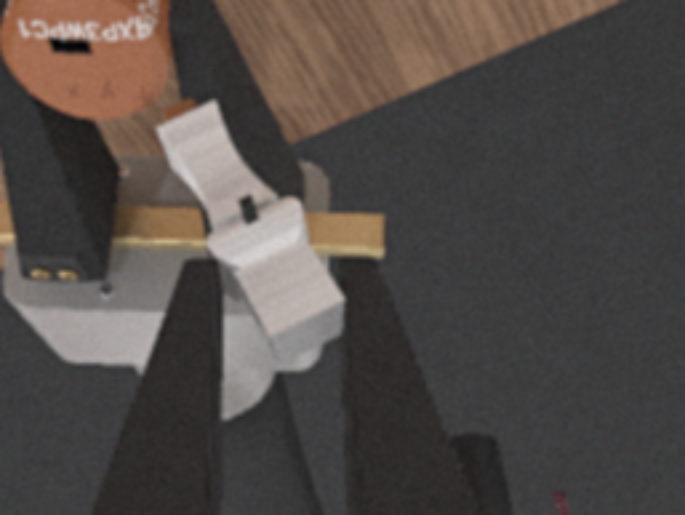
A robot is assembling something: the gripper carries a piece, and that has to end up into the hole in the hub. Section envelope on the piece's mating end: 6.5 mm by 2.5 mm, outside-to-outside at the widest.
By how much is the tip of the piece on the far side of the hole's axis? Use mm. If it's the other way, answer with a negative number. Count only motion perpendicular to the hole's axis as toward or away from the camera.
4.8
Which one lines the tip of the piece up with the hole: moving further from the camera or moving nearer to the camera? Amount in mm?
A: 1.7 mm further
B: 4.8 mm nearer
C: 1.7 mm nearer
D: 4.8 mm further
B
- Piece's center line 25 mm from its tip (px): (226, 190)
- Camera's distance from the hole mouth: 17.2 cm
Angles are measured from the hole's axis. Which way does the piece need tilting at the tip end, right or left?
Right
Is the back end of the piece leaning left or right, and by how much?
Right, 24°
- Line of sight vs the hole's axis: 44°
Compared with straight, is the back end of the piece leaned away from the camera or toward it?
Toward the camera
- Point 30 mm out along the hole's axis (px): (39, 168)
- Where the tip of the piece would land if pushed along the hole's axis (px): (180, 94)
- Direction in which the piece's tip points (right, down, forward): [-0.42, -0.74, 0.52]
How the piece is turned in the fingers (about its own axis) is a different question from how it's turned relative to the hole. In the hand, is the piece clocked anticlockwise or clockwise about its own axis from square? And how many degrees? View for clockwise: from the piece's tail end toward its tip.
10° anticlockwise
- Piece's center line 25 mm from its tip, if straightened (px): (162, 209)
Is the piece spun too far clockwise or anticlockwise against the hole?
anticlockwise
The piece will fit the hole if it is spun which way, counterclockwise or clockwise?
clockwise
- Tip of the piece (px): (177, 109)
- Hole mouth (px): (70, 46)
